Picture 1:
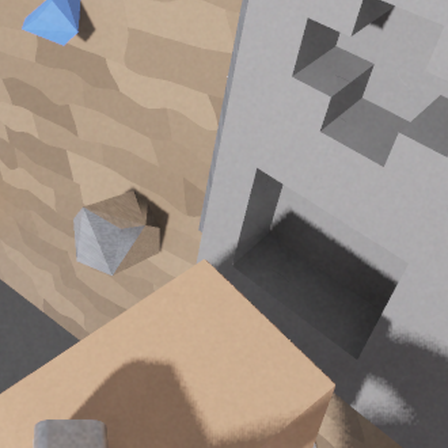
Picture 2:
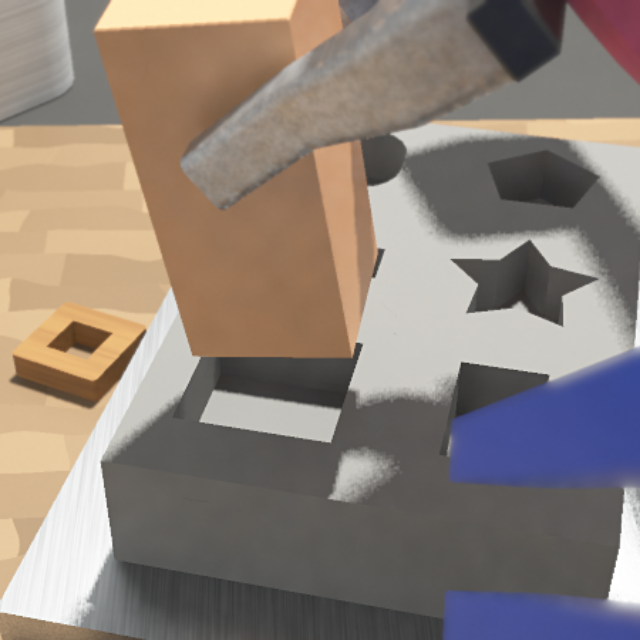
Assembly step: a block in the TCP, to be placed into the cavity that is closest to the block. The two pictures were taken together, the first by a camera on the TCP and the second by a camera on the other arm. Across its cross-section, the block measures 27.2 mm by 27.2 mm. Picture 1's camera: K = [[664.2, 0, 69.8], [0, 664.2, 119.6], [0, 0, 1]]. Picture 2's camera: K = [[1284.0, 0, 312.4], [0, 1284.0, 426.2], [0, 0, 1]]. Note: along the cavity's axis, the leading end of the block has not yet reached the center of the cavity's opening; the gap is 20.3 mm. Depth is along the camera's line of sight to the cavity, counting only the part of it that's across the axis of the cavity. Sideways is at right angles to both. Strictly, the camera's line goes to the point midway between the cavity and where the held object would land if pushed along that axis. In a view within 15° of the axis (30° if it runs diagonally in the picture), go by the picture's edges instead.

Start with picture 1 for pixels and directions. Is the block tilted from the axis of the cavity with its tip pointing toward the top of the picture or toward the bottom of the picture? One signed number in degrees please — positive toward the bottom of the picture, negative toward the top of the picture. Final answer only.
7
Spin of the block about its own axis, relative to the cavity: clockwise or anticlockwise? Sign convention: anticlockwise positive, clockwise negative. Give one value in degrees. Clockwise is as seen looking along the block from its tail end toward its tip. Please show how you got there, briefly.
Across its tip, its midline runs from (202, 302) to (321, 425)
Matched to the cavity, that would run from (202, 301) to (321, 427)
So it's rolled about 2° anticlockwise
So: 2
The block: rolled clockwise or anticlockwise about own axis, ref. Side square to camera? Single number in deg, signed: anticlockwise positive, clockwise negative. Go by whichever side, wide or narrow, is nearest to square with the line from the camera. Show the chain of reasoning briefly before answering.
Across its tip, its midline runs from (202, 302) to (321, 425)
Square to the camera, that would run from (205, 292) to (314, 433)
So it's rolled about 18° anticlockwise
So: 18
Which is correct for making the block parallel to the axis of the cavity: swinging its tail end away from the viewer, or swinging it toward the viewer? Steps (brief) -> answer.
If it were straight, the block would be seen about 59° from end-on
It's seen about 67° from end-on
Its tail end leans 67 - 59 = 8° away from the viewer, so its tip points toward the viewer
So: Toward
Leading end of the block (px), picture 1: (257, 359)
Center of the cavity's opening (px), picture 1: (307, 264)
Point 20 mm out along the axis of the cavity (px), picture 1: (241, 329)
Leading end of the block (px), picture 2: (287, 304)
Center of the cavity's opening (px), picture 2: (270, 379)
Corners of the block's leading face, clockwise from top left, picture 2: (230, 255), (378, 253), (352, 359), (192, 357)
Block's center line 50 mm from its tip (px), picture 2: (227, 38)
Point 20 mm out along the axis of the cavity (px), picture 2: (268, 290)
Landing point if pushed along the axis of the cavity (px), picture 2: (289, 395)
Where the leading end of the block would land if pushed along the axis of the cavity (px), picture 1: (323, 291)
